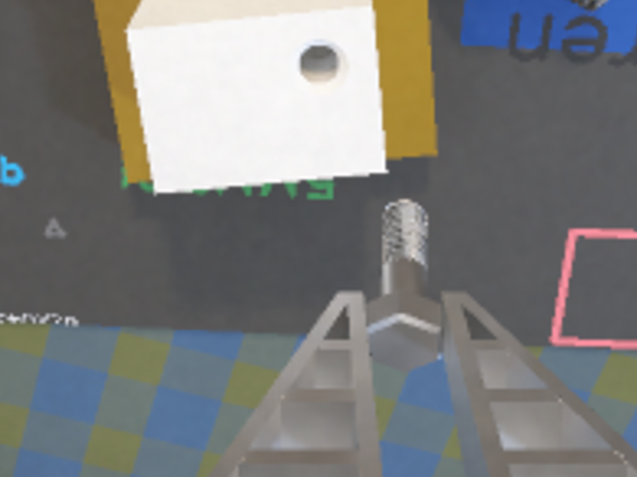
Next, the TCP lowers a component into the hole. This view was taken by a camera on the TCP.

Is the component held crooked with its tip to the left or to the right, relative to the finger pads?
right
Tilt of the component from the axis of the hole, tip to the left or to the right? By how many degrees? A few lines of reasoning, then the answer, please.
Tip at (404, 214)
30 mm back along its center line: (403, 344)
If it were straight, that would be at (421, 308)
The difference has a component of 22.1 px to the left
At about 6.3 px/mm, that's 22.1 / 6.3 = 3.5 mm
Its back end leans asin(3.5 / 30) = 7° that way, so its tip points to the right
So: right, 7 deg
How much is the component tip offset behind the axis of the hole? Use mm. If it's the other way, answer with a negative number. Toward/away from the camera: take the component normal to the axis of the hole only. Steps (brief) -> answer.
Tip at (404, 214), hole at (319, 67)
Gap along the axis ≈ 33.0 mm
Pushed straight in, it lands at (390, 139)
Its miss has a component of 79.6 px away from the viewer
Scale that way ≈ 4.34 px/mm
Offset = 79.6 / 4.34 = 18.3 mm
So: 18.3
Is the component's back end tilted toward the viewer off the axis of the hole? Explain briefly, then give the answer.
Tip at (404, 214)
30 mm back along its center line: (403, 344)
If it were straight, that would be at (421, 308)
The difference has a component of 37.4 px away from the viewer
At about 5.28 px/mm, that's 37.4 / 5.28 = 7.1 mm
Its back end leans asin(7.1 / 30) = 14° that way, so its tip points toward the viewer
So: no
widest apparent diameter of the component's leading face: 42 px
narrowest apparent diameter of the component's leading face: 30 px
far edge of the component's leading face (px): (406, 229)
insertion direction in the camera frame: [0.00, -0.36, 0.93]
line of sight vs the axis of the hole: 21 deg
